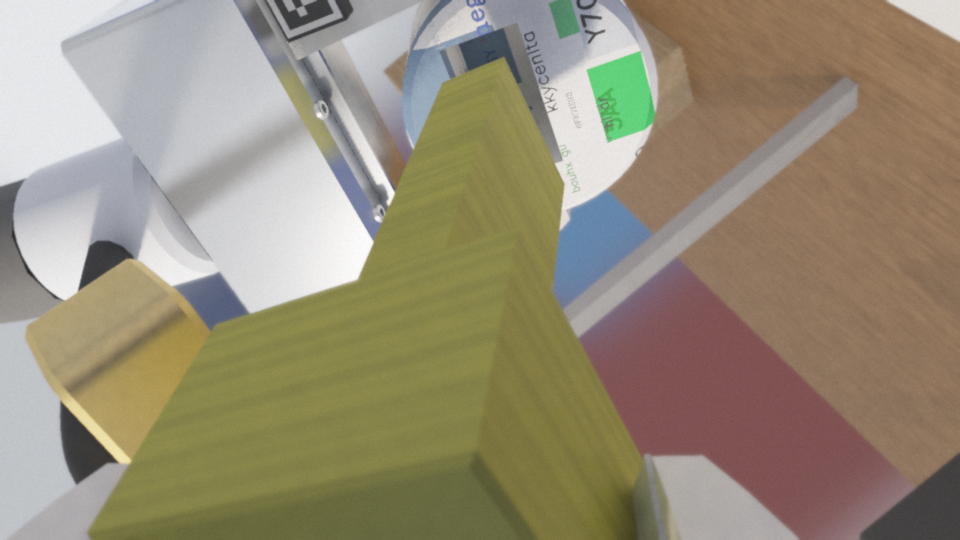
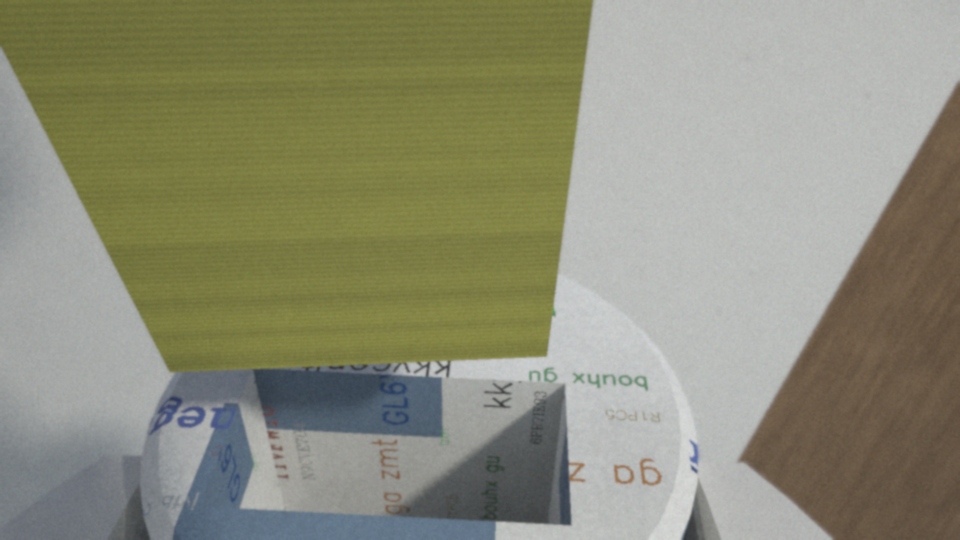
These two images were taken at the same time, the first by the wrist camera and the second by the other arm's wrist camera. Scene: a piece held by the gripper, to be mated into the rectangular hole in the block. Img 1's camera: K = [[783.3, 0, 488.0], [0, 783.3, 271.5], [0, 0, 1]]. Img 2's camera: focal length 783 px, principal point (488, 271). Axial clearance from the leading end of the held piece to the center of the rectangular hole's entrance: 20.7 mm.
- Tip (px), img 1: (505, 134)
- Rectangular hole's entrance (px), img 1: (504, 108)
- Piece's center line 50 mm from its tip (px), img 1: (472, 266)
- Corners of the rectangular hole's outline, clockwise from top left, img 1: (439, 50), (517, 22), (563, 160), (492, 184)
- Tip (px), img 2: (364, 299)
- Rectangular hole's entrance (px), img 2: (397, 439)
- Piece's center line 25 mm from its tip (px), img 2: (329, 81)
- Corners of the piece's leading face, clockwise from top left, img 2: (199, 247), (530, 236), (547, 356), (169, 372)
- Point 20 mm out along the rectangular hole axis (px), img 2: (387, 306)
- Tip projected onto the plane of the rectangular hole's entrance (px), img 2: (377, 438)
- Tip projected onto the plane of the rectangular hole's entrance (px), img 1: (501, 100)
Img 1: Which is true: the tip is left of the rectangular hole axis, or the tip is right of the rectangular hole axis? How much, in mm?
Left, 0.4 mm
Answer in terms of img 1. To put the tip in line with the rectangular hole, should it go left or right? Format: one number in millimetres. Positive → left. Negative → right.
-0.4
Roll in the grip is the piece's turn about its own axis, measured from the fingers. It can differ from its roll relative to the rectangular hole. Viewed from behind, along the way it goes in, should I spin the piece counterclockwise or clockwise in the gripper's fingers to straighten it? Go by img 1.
clockwise
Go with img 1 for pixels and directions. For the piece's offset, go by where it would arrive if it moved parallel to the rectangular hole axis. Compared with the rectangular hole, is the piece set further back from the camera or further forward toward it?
Further forward
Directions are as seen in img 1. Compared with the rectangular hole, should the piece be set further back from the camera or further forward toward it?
Further back
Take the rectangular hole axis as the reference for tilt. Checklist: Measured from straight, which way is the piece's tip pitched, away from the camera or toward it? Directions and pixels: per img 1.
The tip is pitched 2° toward the camera.
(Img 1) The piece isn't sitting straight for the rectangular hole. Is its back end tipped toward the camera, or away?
Away
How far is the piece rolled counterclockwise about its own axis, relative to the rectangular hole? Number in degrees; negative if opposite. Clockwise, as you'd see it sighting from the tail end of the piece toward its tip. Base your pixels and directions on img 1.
6
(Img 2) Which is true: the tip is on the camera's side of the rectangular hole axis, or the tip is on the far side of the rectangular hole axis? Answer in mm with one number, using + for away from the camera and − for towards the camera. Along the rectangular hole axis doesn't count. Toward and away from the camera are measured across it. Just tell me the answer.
0.5
